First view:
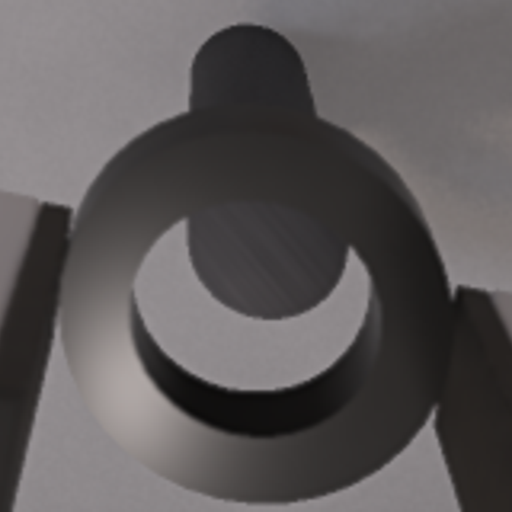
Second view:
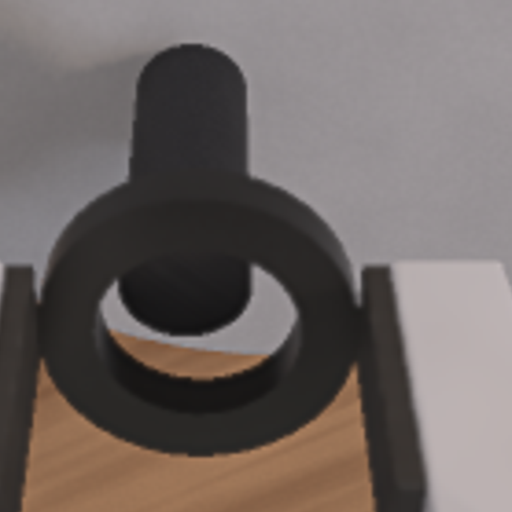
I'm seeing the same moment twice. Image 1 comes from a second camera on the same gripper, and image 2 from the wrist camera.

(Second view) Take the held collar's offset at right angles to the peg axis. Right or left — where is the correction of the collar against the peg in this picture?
Left
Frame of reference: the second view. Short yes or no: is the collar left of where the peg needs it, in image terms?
No
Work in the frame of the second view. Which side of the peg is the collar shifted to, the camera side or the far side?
The camera side, 1.4 mm.
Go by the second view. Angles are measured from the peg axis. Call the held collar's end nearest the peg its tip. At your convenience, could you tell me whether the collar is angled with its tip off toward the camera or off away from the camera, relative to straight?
Away
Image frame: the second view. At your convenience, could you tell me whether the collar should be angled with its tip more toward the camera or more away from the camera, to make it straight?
Toward
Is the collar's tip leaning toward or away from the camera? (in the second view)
It's leaning away from the camera.
